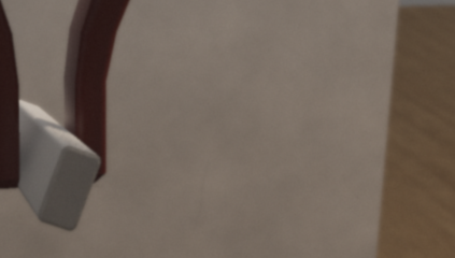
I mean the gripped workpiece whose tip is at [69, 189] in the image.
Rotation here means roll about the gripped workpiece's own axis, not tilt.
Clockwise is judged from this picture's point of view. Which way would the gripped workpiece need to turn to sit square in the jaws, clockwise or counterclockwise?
counterclockwise
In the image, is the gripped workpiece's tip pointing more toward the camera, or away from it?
toward
